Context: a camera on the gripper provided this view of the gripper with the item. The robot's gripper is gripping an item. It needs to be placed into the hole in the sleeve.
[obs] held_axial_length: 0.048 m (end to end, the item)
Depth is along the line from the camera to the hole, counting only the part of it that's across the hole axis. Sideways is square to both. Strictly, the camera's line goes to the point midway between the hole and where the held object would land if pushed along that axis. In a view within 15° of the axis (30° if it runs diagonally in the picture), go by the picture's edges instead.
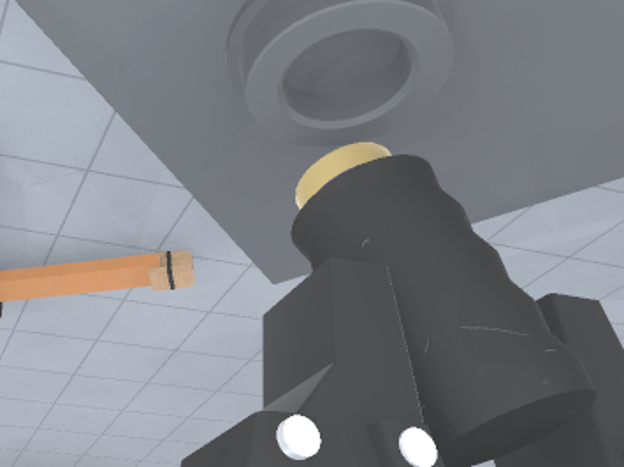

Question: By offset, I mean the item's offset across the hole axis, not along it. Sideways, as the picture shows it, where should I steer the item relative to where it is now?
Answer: Further right
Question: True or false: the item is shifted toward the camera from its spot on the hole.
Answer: False
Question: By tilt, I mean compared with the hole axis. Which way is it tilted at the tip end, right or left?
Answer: left
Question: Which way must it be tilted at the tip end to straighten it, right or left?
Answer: right
